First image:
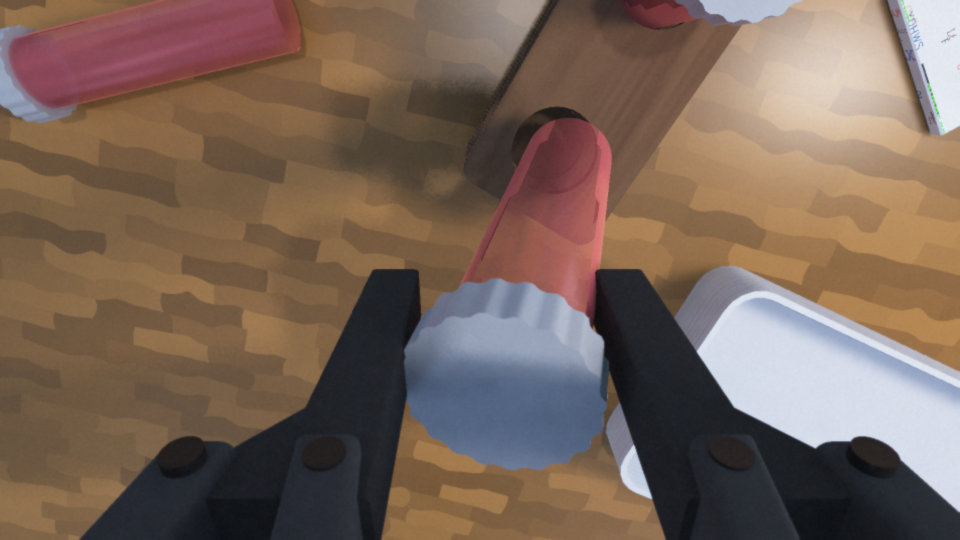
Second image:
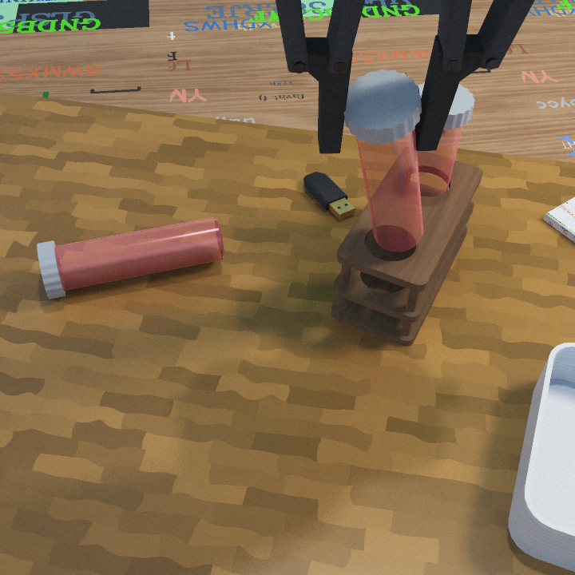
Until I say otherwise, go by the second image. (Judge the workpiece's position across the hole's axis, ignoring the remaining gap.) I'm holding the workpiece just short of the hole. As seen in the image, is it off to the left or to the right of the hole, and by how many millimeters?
To the right, 3.1 mm

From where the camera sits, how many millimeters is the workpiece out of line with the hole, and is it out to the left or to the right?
3.1 mm, to the right

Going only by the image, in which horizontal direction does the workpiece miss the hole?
Rightward

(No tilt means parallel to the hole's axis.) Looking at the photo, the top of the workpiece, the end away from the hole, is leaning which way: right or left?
left

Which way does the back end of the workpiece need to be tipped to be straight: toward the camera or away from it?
The back end needs to be tipped away from the camera.
